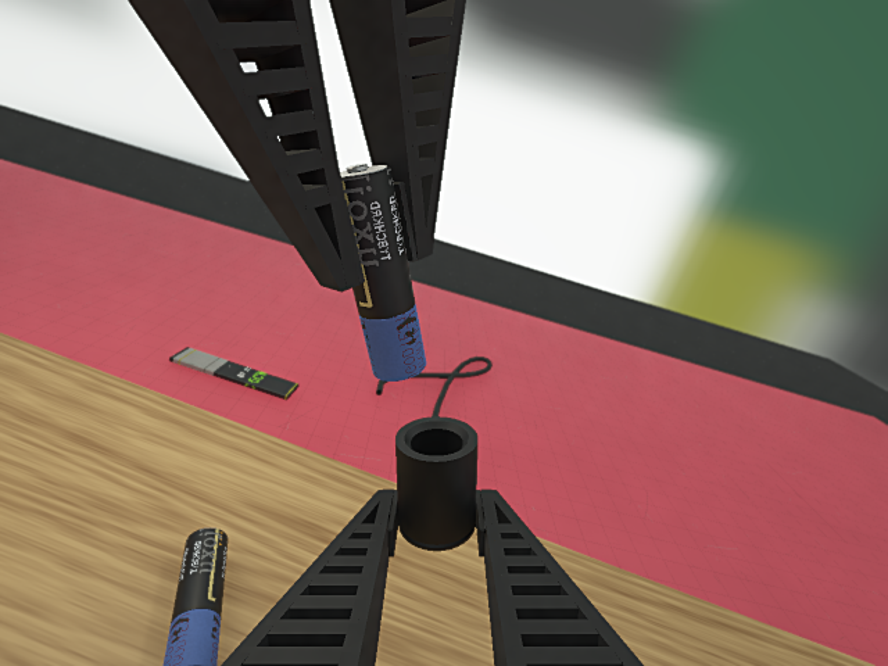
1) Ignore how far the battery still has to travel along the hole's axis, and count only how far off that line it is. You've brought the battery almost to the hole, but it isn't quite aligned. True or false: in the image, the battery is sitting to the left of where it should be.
True

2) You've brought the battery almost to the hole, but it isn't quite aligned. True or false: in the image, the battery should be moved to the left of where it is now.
False

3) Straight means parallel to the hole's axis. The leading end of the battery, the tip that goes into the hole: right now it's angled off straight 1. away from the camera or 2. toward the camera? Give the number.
1

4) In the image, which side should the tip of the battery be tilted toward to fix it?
Left
